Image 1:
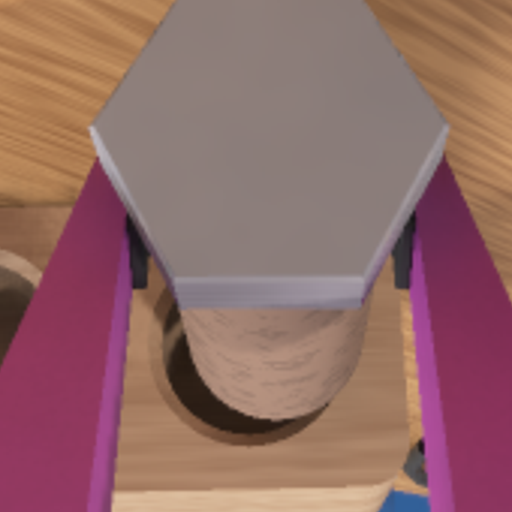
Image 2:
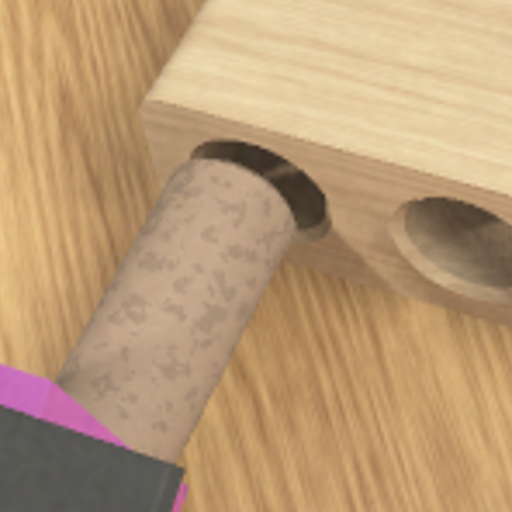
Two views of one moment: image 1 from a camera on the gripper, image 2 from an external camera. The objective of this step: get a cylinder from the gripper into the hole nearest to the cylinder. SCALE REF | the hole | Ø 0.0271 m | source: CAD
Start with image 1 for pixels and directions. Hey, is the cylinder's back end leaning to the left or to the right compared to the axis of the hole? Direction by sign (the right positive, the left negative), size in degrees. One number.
-1
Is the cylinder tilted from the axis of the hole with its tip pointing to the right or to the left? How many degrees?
right, 1 degree
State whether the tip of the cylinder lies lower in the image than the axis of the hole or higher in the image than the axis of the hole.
higher
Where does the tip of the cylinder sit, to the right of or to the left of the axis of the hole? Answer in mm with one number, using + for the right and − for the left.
4.3
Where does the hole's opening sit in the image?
(248, 339)
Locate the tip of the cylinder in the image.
(276, 330)
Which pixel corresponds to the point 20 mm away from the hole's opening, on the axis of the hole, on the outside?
(246, 307)
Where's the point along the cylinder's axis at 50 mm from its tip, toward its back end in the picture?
(272, 231)
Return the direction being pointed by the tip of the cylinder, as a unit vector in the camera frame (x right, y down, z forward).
[0.01, 0.50, 0.86]
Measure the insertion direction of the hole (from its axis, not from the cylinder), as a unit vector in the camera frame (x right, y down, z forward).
[0.00, 0.50, 0.87]
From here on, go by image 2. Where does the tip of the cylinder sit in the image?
(237, 197)
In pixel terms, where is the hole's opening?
(260, 192)
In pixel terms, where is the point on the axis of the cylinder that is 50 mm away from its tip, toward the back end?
(125, 403)
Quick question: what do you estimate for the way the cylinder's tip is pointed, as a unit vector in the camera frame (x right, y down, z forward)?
[0.38, -0.73, 0.56]
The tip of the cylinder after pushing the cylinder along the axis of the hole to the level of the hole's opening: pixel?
(241, 190)
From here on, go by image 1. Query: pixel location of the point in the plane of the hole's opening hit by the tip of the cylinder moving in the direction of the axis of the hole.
(276, 333)
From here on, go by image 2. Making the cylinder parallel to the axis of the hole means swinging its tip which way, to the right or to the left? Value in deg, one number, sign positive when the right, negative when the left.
1
